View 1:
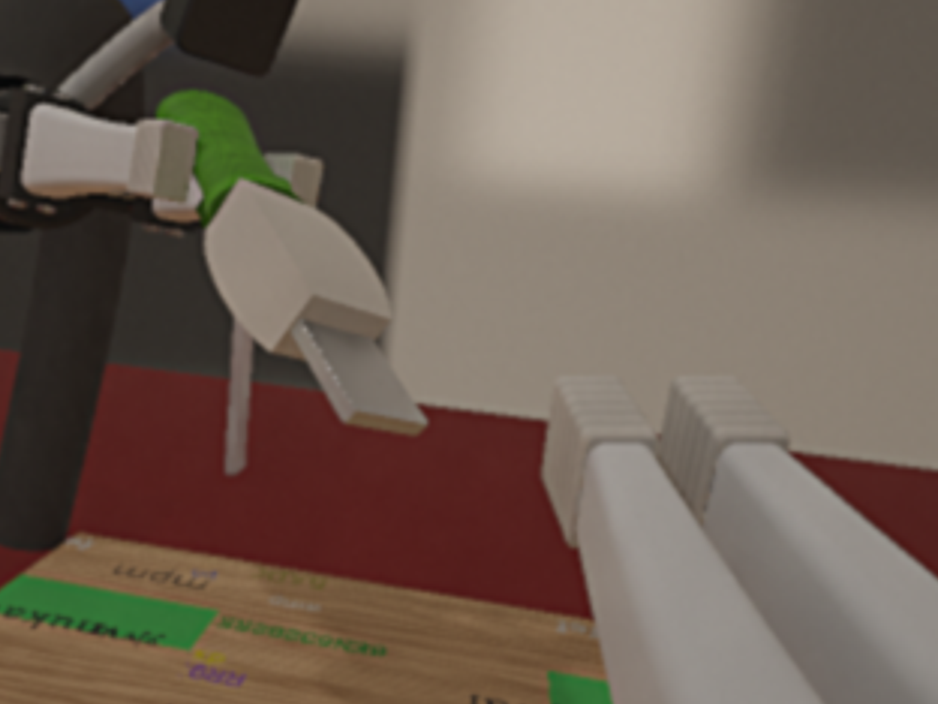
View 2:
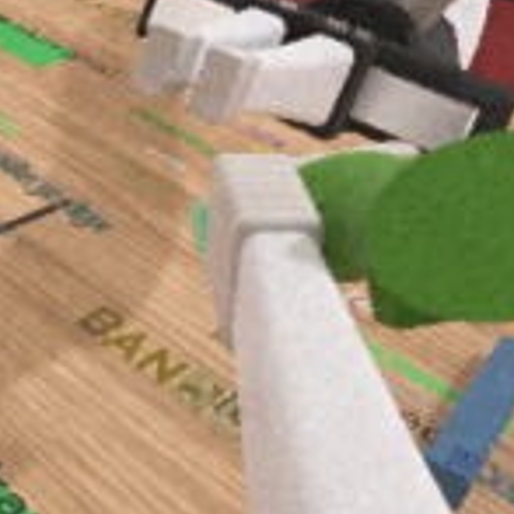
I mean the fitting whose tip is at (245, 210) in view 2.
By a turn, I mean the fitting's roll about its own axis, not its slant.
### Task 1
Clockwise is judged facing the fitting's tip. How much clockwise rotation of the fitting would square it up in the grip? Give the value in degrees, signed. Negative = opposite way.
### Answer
-9

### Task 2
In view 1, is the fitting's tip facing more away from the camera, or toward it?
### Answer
Toward
